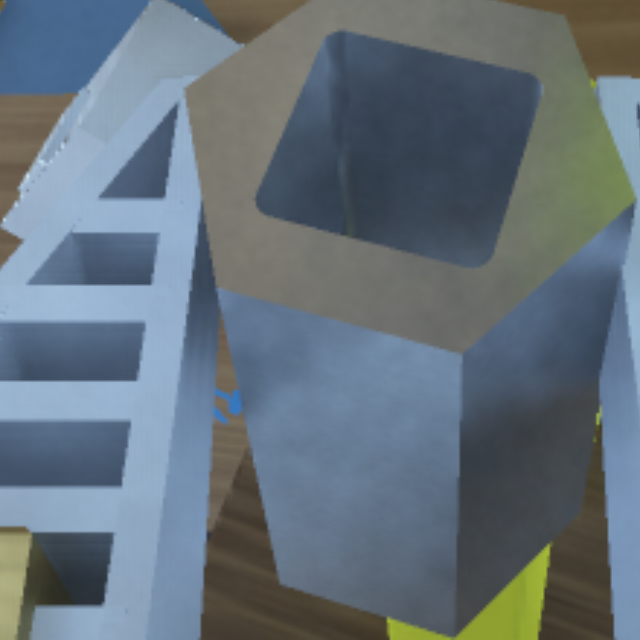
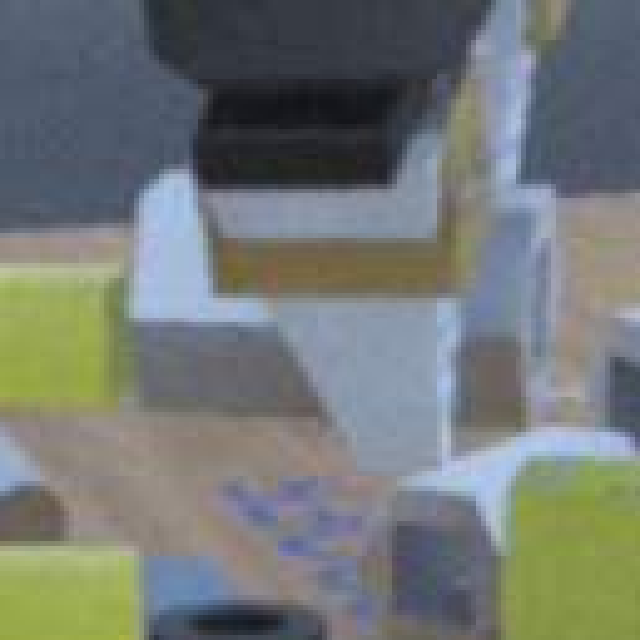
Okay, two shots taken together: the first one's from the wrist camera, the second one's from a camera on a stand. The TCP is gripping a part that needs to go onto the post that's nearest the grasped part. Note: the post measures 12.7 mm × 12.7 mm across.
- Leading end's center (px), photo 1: (412, 464)
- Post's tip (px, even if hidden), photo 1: (473, 444)
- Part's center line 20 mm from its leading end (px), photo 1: (408, 338)
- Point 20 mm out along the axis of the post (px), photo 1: (476, 326)
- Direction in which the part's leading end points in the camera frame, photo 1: [0.01, 0.67, 0.74]
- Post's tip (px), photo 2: (119, 336)
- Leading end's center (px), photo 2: (152, 291)
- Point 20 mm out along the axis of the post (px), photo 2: (300, 340)
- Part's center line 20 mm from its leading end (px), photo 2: (333, 299)
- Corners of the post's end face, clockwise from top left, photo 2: (104, 286), (131, 265), (134, 384), (107, 408)
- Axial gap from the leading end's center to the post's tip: 3.0 mm
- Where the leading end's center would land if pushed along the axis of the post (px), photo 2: (126, 290)
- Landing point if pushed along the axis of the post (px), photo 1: (413, 479)

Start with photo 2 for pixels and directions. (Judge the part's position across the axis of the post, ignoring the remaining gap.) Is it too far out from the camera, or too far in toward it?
Too far out from the camera, 2.7 mm.

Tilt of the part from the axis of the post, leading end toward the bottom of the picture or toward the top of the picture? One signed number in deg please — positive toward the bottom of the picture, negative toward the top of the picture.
-1

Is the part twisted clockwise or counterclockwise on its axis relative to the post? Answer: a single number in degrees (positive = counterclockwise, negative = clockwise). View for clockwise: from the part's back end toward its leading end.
2

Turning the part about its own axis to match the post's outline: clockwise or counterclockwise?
Clockwise

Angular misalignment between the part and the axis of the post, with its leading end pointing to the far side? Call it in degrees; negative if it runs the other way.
0
